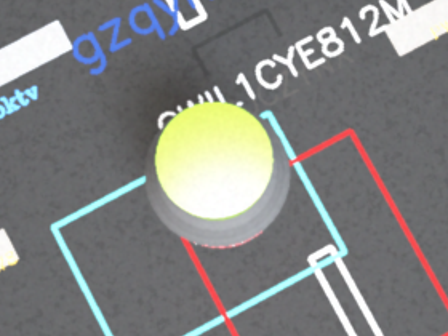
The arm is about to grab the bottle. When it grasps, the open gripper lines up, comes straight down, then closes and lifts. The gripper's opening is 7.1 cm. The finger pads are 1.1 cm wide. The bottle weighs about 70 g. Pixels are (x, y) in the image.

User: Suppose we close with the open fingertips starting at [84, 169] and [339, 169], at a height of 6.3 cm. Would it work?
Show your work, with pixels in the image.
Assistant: Way in: clear.
The fingers overlap it by 2.2 cm from their tips.
Width at the pads: 3.6 cm
Once gripped, the pads press on it about 30° from head-on.
Weight: about 70 g
Center of mass: [219, 182], 0.1 cm horizontally from the middle of where it's gripped
The pads can hold that.
Answer: Yes.
